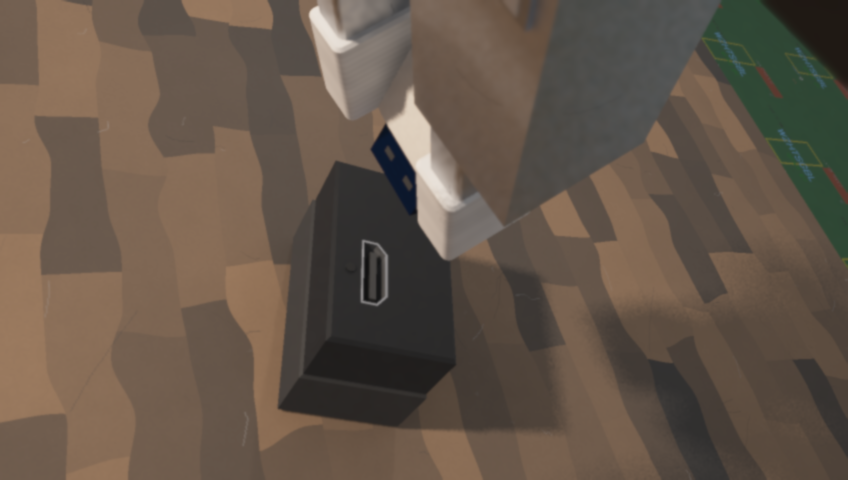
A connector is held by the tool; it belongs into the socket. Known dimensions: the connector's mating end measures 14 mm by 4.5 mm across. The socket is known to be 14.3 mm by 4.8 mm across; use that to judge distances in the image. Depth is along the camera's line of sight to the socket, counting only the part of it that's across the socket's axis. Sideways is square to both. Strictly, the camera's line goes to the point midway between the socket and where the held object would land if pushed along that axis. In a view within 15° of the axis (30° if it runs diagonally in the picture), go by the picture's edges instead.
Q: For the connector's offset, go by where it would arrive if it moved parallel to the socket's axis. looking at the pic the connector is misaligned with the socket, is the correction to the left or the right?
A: to the right

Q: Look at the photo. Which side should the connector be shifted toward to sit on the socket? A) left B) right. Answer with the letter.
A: B

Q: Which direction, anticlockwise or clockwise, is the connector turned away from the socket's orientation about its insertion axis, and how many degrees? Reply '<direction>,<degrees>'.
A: anticlockwise,32

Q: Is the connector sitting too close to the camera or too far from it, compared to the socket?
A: Too close

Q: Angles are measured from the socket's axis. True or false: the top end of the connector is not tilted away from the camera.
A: True
